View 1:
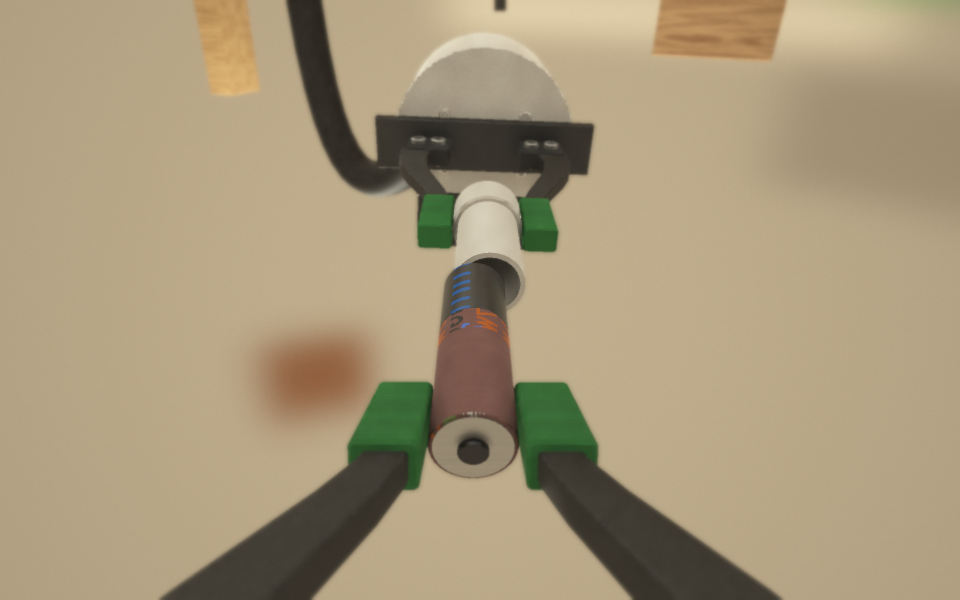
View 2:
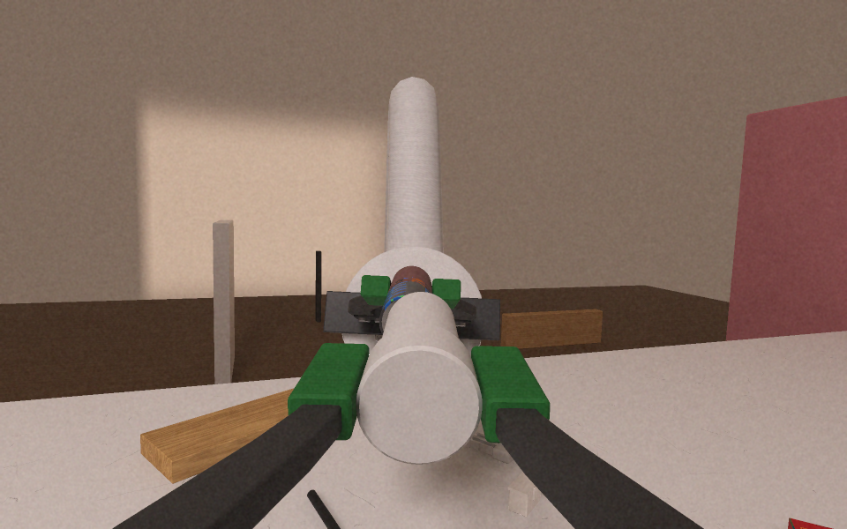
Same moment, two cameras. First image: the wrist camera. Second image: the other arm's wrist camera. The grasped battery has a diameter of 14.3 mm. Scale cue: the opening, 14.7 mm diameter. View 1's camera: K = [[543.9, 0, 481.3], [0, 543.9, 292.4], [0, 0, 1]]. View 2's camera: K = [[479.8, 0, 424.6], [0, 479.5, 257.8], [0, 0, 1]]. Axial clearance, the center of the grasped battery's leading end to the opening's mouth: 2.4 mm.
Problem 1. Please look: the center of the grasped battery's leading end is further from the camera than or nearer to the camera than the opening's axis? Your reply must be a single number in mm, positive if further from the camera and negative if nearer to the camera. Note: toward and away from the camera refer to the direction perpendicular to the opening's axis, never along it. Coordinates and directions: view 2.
0.3
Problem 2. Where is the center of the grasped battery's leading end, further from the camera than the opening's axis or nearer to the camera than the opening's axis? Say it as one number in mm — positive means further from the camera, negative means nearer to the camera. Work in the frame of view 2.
0.3
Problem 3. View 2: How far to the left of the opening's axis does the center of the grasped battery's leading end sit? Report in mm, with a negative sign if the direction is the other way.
3.7
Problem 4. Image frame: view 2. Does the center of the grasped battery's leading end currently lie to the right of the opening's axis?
No
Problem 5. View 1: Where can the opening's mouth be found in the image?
(489, 285)
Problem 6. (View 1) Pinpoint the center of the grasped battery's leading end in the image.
(474, 289)
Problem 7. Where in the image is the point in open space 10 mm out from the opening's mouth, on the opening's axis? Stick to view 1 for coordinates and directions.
(490, 307)
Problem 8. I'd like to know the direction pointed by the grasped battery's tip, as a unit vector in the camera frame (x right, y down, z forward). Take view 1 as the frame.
[-0.01, -0.50, 0.87]
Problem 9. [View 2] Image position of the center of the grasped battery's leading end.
(406, 322)
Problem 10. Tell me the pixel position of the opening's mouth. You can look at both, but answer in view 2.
(420, 325)
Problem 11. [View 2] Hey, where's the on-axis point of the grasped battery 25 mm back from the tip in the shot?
(409, 300)
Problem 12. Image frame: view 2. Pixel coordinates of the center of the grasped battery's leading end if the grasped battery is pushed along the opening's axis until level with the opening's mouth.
(406, 325)
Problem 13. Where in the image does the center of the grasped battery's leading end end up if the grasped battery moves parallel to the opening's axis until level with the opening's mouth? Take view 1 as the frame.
(474, 284)
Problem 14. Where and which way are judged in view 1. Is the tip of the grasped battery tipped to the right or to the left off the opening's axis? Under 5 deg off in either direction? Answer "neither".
neither
